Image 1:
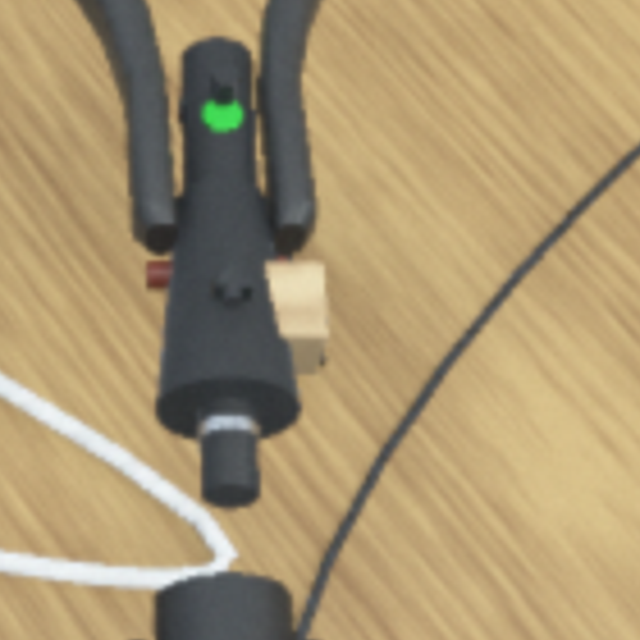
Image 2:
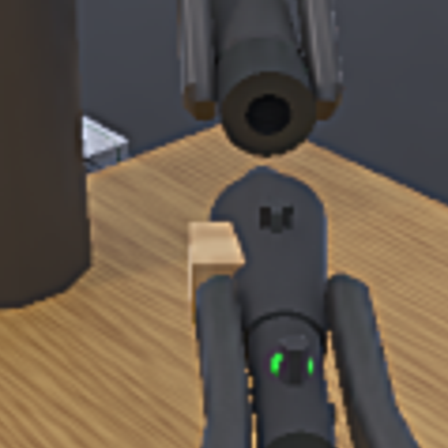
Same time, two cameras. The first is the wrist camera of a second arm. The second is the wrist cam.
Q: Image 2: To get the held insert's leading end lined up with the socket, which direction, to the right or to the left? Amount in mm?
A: Right, 2.4 mm
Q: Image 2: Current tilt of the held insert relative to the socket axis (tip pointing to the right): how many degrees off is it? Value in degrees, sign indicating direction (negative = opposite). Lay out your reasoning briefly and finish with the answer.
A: Tip at (262, 184)
30 mm back along its center line: (283, 343)
If it were straight, that would be at (294, 343)
The difference has a component of 11.2 px to the left
At about 10.21 px/mm, that's 11.2 / 10.21 = 1.1 mm
Its back end leans asin(1.1 / 30) = 2° that way, so its tip points to the right
Answer: 2
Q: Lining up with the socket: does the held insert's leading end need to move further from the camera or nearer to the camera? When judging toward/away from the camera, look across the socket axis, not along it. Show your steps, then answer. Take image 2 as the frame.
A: Image 2: tip at (262, 184), socket at (268, 114)
Image 1: tip at (230, 497), socket at (221, 599)
Let g be the gap along the axis, d the offset away from image 2's camera, and s the offset to the right in image 2
s ≈ -2.4 mm
In image 2 it looks 7.6 mm out along the axis: 0.49 g + 0.87 d + 0.01 s = 7.6
In image 1 it looks 8.7 mm out along the axis: 0.93 g - 0.35 d + 0.13 s = 8.7
Solving: g = 10.7 mm, d = 2.7 mm
Answer: Nearer
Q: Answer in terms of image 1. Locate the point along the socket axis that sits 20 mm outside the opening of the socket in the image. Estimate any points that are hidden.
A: (207, 386)
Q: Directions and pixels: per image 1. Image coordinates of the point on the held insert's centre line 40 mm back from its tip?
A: (218, 123)
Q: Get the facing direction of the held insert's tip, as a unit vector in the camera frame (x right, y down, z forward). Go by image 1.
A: [-0.04, 0.83, -0.55]
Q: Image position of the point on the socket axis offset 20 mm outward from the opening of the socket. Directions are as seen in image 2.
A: (288, 203)
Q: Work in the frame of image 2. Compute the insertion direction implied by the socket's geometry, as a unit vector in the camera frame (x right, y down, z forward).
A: [0.00, -0.35, 0.94]
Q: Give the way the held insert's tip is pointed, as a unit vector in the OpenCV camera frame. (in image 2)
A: [0.04, -0.35, 0.94]
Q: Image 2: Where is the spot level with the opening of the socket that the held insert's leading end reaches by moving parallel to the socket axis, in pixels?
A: (252, 138)
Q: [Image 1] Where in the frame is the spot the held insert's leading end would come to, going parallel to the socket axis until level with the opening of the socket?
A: (239, 613)
